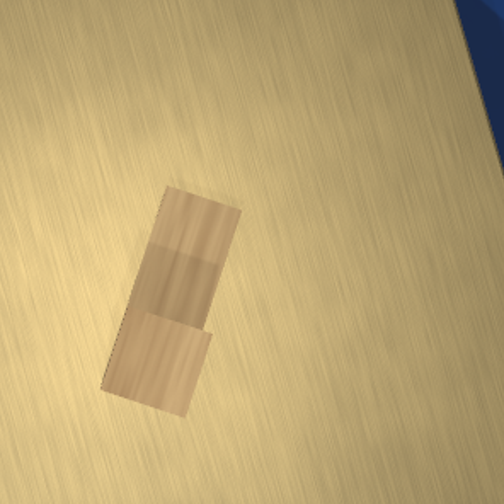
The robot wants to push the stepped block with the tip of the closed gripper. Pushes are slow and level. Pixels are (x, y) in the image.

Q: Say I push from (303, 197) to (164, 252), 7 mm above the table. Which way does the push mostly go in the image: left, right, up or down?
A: left

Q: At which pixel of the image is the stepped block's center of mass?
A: (160, 337)

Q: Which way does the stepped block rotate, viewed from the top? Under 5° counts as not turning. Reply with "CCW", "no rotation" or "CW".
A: CCW
